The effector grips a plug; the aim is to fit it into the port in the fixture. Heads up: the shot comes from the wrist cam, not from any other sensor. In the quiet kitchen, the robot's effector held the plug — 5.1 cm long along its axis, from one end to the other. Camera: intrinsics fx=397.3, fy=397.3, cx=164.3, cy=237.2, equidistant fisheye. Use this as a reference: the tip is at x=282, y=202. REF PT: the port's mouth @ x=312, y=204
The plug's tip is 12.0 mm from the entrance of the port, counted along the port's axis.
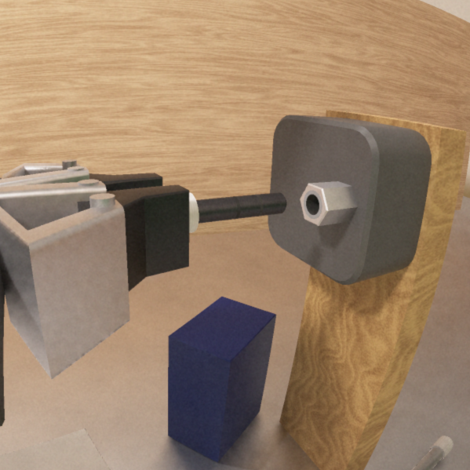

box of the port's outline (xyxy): [306, 194, 319, 215]
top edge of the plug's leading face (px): x=281, y=195
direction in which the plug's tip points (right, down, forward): [0.94, -0.12, 0.32]
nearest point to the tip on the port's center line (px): x=282, y=207
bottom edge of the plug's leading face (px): x=283, y=210
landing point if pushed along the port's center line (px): x=312, y=199

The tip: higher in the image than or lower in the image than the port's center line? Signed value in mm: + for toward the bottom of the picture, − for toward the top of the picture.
-1.5

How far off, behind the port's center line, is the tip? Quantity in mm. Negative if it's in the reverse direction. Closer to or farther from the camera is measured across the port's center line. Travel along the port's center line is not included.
-0.1

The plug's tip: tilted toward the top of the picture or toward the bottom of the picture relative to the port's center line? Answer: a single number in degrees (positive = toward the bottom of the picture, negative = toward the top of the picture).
0
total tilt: 0°
